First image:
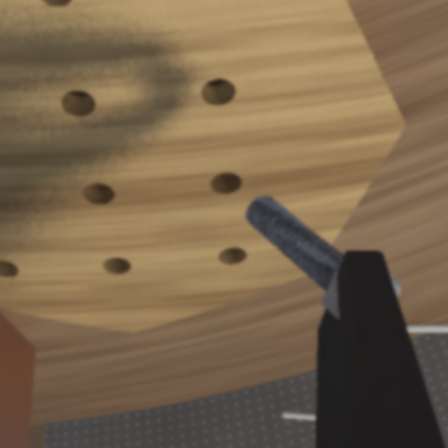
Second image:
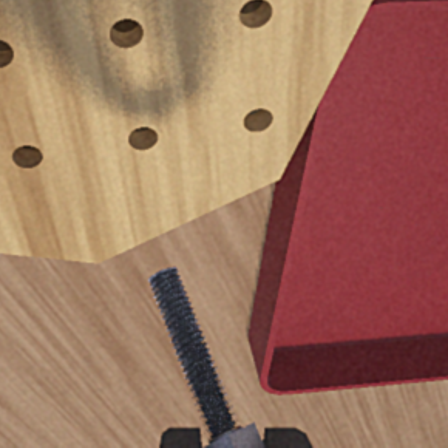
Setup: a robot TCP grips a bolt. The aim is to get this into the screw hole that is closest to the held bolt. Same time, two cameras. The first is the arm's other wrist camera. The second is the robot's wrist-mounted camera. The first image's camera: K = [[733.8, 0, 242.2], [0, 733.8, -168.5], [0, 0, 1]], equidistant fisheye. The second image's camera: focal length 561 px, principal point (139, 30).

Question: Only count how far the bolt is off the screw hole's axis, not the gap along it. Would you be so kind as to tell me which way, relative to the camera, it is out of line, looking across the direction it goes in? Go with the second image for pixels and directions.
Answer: Away from the camera
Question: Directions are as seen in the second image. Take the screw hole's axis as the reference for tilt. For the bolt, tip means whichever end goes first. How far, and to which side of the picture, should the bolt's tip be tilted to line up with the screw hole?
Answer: 14° to the right
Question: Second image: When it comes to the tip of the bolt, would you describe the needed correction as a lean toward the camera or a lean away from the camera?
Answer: Away
